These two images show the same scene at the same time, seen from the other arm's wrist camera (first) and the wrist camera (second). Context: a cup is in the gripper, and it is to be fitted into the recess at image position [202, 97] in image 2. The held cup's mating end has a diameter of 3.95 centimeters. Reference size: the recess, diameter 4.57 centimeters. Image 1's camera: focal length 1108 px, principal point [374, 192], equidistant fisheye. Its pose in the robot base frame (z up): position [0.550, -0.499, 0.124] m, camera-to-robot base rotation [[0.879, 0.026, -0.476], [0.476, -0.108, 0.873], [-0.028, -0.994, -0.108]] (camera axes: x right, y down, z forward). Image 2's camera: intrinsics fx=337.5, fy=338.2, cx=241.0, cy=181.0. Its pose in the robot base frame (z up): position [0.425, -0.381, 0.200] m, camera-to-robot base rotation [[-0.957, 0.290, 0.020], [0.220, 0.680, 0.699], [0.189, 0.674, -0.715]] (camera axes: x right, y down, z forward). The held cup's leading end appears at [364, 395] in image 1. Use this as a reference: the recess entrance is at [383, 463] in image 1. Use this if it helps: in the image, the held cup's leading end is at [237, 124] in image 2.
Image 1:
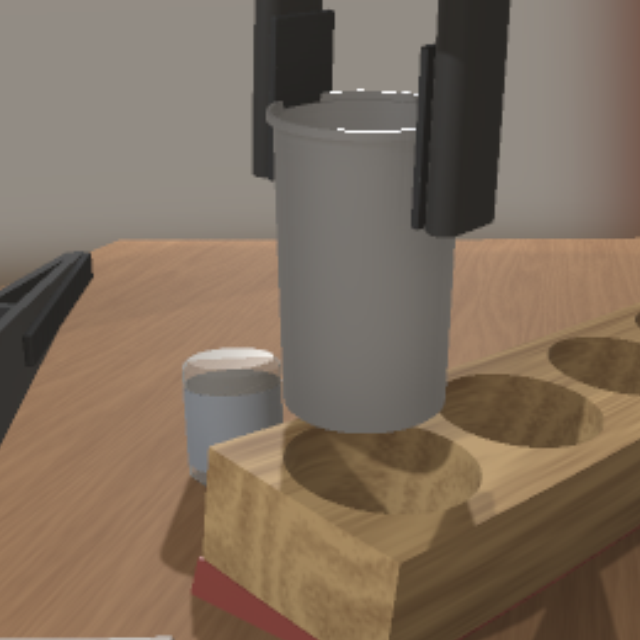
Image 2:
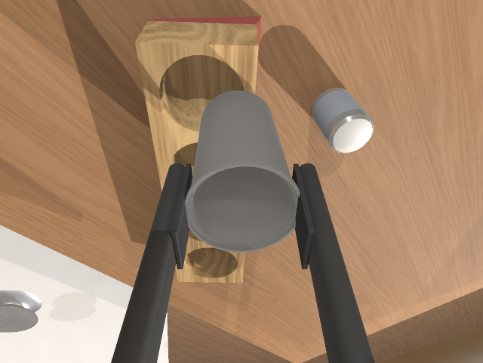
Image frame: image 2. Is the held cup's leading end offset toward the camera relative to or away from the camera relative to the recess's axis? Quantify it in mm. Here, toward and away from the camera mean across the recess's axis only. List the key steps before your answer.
Image 2: tip at [237, 124], recess at [202, 97]
Image 1: tip at [364, 395], recess at [383, 463]
Let g be the gap along the axis, d the offset away from image 2's camera, and s the offset to the right in image 2
s ≈ 20.1 mm
In image 2 it looks 10.7 mm out along the axis: 0.49 g + 0.86 d - 0.09 s = 10.7
In image 1 it looks 16.0 mm out along the axis: 0.89 g + 0.33 d + 0.33 s = 16.0
Solving: g = 6.5 mm, d = 10.8 mm
Final answer: Away, 10.8 mm

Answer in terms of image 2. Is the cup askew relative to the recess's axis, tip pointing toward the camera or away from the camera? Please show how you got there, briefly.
Tip at [237, 124]
50 mm back along its center line: [241, 179]
If it were straight, that would be at [236, 188]
The difference has a component of 8.3 px toward the camera
At about 1.68 px/mm, that's 8.3 / 1.68 = 4.9 mm
Its back end leans asin(4.9 / 50) = 6° that way, so its tip points away from the camera
Final answer: Away
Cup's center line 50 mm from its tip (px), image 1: [366, 198]
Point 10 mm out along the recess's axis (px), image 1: [388, 424]
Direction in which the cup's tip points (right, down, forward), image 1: [-0.01, 0.96, 0.28]
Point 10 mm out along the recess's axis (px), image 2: [200, 106]
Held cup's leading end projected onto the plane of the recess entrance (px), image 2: [237, 118]
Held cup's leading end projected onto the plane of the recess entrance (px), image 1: [361, 420]

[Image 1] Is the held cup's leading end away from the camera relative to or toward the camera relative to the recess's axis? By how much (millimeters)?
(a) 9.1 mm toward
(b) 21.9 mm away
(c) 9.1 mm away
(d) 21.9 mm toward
b

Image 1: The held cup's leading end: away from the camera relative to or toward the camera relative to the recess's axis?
Away

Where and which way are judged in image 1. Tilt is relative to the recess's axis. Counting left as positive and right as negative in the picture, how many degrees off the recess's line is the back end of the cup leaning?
5°

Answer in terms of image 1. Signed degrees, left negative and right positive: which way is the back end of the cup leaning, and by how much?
-5°

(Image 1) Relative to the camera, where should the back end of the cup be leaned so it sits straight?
Away from the camera
